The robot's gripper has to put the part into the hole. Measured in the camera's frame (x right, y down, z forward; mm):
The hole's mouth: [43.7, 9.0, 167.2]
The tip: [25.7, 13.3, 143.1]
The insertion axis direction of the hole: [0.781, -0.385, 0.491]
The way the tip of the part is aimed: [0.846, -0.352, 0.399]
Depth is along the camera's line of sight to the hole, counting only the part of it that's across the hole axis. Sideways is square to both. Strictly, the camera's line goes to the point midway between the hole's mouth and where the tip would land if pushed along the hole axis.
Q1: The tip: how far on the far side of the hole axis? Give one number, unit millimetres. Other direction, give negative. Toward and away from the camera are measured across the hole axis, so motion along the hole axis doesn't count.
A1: -13
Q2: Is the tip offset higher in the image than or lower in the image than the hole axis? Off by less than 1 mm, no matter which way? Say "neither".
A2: Higher
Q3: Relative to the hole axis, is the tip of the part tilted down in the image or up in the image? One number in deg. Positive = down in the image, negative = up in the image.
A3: 4
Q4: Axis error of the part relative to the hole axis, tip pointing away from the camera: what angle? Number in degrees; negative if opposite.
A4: -5
